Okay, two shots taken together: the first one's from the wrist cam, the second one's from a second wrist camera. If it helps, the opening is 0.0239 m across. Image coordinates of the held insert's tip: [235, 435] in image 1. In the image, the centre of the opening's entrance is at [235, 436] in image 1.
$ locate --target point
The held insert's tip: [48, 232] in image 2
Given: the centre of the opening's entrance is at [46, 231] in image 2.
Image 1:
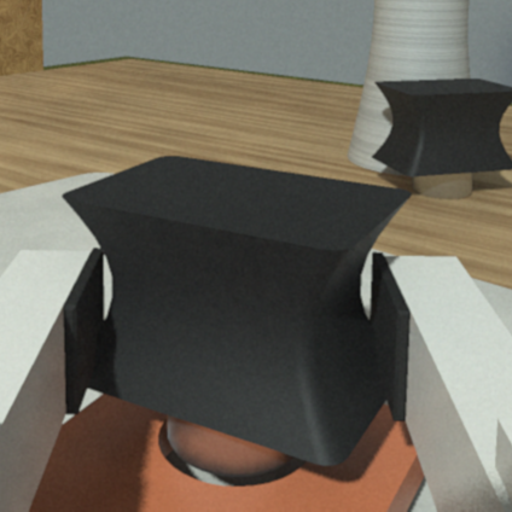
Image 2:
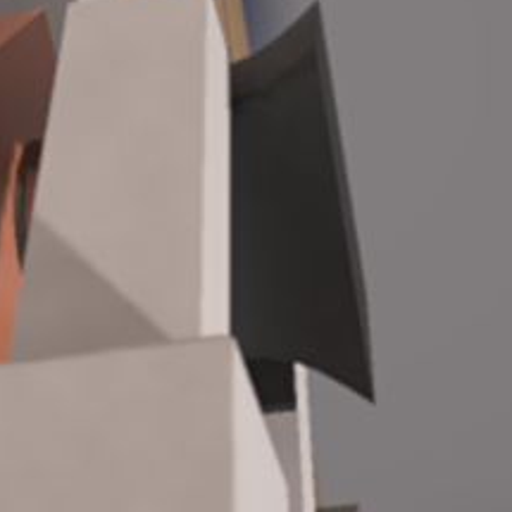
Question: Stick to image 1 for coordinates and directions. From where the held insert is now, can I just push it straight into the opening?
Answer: Yes. It's lined up and straight, so slide it straight in.
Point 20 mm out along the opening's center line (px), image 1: [237, 313]
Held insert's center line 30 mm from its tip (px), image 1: [237, 248]
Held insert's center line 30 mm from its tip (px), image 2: [279, 200]
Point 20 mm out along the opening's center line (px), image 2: [199, 210]
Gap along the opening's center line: 0.2 mm
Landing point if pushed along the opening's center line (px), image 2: [46, 232]
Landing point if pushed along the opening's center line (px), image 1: [235, 437]
